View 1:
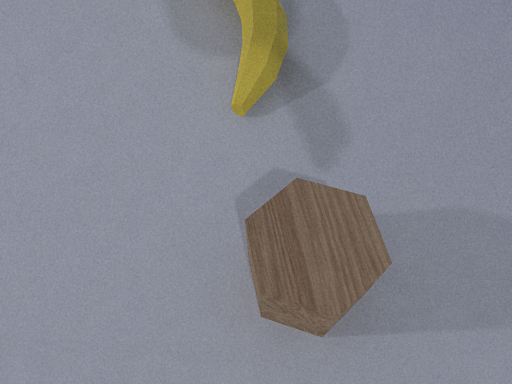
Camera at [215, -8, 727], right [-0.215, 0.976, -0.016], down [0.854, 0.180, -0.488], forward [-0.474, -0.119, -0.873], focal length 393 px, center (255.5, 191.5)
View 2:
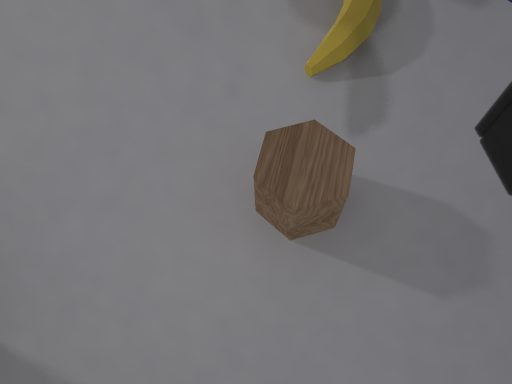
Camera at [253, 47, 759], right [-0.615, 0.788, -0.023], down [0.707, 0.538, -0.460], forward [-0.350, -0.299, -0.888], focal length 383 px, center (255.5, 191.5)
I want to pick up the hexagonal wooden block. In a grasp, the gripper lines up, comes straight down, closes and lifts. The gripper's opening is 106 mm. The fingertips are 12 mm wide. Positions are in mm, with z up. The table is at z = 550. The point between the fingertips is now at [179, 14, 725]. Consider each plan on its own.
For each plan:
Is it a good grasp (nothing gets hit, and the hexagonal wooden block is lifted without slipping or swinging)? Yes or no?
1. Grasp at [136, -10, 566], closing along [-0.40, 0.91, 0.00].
No
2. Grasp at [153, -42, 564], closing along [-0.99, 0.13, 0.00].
No
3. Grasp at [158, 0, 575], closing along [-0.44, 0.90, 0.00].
Yes
